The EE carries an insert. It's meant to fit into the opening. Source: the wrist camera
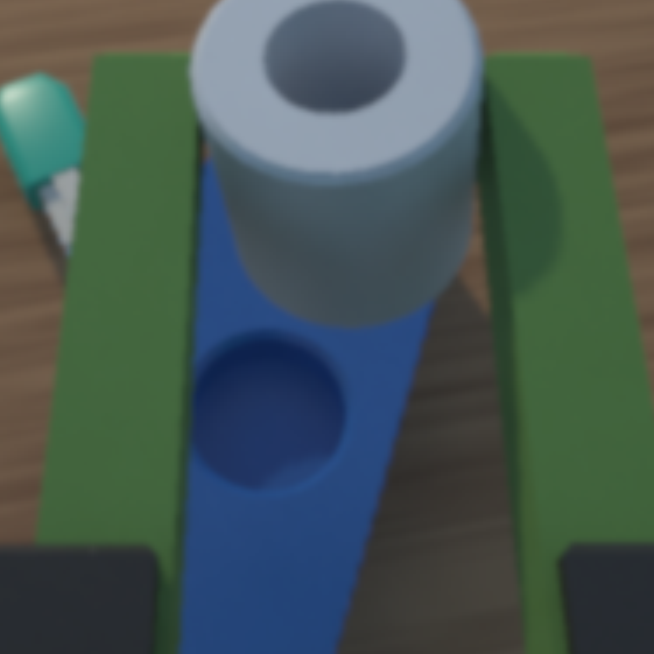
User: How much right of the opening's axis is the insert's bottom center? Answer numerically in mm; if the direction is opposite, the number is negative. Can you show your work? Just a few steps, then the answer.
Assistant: Bottom at (352, 217), opening at (266, 409)
Gap along the axis ≈ 81.3 mm
Pushed straight in, it lands at (330, 456)
Its miss has a component of 64.5 px right
Scale that way ≈ 5.74 px/mm
Offset = 64.5 / 5.74 = 11.2 mm
Answer: 11.2
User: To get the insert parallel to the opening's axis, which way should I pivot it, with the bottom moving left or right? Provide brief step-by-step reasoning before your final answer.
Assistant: Bottom at (352, 217)
30 mm back along its center line: (335, 65)
If it were straight, that would be at (366, 60)
The difference has a component of 30.7 px left
At about 10.38 px/mm, that's 30.7 / 10.38 = 3.0 mm
Its top leans asin(3.0 / 30) = 6° that way, so its bottom points right
Answer: left
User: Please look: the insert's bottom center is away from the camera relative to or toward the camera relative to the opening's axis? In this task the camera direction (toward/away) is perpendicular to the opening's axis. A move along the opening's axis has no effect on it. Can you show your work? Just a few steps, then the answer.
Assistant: Bottom at (352, 217), opening at (266, 409)
Gap along the axis ≈ 81.3 mm
Pushed straight in, it lands at (330, 456)
Its miss has a component of 45.5 px toward the camera
Scale that way ≈ 5.56 px/mm
Offset = 45.5 / 5.56 = 8.2 mm
Answer: toward
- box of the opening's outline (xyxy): [186, 336, 346, 488]
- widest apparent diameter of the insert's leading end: 238 px
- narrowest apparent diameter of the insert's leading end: 207 px
